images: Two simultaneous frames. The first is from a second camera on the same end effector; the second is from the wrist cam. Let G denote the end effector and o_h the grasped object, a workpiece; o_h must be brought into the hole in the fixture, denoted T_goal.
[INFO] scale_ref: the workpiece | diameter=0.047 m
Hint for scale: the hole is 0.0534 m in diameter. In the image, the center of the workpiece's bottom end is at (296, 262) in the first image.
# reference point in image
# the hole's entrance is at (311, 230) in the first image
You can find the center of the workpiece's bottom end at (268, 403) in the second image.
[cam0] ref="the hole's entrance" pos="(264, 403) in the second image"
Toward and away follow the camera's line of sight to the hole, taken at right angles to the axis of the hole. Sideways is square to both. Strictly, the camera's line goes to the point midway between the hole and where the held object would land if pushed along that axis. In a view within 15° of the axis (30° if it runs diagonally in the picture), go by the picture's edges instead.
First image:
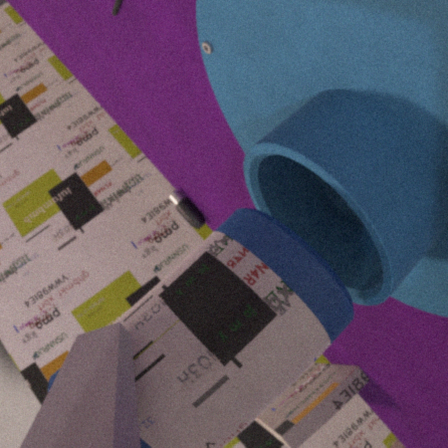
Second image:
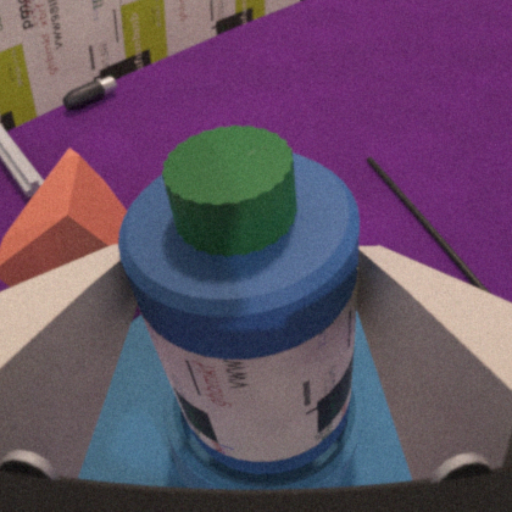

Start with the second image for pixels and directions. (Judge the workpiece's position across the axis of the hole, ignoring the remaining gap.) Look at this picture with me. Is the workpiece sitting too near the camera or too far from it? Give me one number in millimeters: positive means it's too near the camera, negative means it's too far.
+6.4 mm
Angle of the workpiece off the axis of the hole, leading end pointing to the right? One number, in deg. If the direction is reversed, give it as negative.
7
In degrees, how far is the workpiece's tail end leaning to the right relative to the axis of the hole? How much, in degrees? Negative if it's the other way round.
-7
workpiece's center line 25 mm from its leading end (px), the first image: (235, 325)
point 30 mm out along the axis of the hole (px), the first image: (239, 294)
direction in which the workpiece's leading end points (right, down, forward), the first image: [0.74, -0.65, 0.16]
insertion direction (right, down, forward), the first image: [0.80, -0.57, 0.21]
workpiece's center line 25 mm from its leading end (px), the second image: (260, 357)
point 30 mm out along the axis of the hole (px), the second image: (268, 351)
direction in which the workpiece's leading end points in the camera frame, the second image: [0.12, 0.82, 0.56]
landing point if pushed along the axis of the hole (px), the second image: (266, 421)
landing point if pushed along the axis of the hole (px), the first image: (325, 235)
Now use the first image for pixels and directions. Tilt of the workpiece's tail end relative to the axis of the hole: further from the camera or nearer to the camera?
further
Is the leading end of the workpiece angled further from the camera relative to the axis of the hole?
no
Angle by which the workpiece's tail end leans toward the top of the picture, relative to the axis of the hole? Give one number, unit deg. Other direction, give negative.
-4
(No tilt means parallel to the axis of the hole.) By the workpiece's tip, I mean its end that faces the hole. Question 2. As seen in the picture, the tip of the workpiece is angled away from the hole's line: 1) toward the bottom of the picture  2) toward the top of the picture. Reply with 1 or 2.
2
